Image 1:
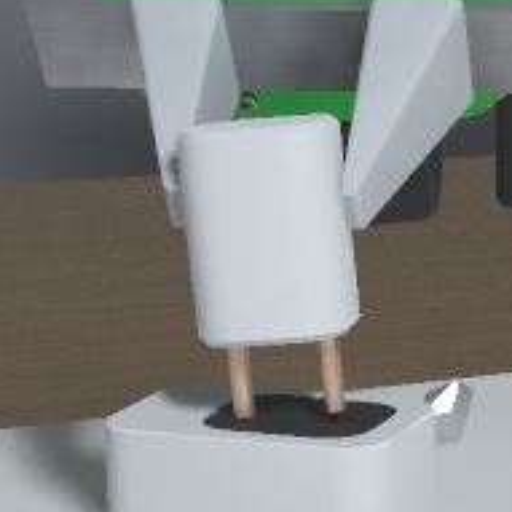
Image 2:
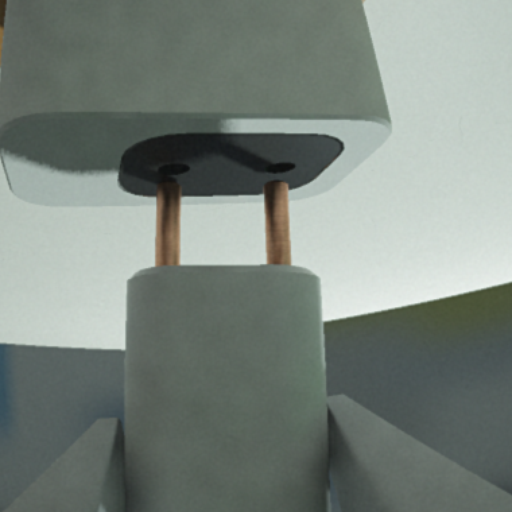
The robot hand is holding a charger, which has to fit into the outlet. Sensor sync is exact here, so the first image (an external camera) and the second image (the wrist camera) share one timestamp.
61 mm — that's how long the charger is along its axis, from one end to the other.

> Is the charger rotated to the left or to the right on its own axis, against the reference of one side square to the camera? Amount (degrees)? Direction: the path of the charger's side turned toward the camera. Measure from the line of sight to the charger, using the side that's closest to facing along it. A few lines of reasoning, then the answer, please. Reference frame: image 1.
Across its tip, its midline runs from [235, 418] to [345, 411]
Square to the camera, that would run from [234, 421] to [346, 408]
So it's rolled about 14° to the left
Final answer: 14° left
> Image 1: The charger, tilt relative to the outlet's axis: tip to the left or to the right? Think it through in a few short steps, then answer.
Tip at [290, 415]
50 mm back along its center line: [263, 177]
If it were straight, that would be at [284, 177]
The difference has a component of 20.8 px to the left
At about 4.98 px/mm, that's 20.8 / 4.98 = 4.2 mm
Its rear end leans asin(4.2 / 50) = 5° that way, so its tip points to the right
Final answer: right
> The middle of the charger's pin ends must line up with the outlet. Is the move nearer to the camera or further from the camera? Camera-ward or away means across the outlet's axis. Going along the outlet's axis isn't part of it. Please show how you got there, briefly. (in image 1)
Image 1: tip at [290, 415], outlet at [300, 415]
Image 2: tip at [222, 183], outlet at [228, 168]
Let g be the gap along the axis, d the offset away from image 1's camera, and s the offset to the right in image 1
s ≈ -2.0 mm
In image 1 it looks 0.1 mm out along the axis: 0.96 g + 0.26 d = 0.1
In image 2 it looks 2.5 mm out along the axis: 0.94 g - 0.34 d - 0.06 s = 2.5
Solving: g = 1.1 mm, d = -3.8 mm
Final answer: further
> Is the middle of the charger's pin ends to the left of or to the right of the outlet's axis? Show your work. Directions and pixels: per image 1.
Tip at [290, 415], outlet at [300, 415]
Gap along the axis ≈ 1.2 mm
Pushed straight in, it lands at [290, 420]
Its miss has a component of 9.6 px to the left
Scale that way ≈ 4.85 px/mm
Offset = 9.6 / 4.85 = 2.0 mm
Final answer: left
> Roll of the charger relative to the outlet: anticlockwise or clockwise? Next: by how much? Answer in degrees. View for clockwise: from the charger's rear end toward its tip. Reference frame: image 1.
12° anticlockwise
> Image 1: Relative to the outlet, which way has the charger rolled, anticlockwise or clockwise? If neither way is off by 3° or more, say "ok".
anticlockwise
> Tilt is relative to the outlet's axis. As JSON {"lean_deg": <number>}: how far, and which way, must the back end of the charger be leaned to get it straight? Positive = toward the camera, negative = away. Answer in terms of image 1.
{"lean_deg": 3}
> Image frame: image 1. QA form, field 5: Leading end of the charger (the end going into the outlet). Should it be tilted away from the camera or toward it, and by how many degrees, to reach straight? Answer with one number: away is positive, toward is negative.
3°
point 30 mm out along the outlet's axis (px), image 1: [296, 275]
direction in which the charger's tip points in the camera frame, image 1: [0.08, 0.98, 0.17]
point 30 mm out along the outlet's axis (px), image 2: [248, 344]
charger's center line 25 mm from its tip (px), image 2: [224, 324]
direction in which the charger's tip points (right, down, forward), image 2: [-0.02, -0.91, 0.41]
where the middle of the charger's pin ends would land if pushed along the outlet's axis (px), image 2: [221, 177]
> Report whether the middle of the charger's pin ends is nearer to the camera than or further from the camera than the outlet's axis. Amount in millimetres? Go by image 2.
4.1 mm further
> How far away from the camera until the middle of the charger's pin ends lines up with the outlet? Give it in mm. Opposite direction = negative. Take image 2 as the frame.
-4.1
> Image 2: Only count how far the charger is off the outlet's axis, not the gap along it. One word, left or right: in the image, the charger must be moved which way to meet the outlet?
right
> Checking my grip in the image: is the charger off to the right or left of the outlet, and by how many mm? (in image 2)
Left, 1.3 mm
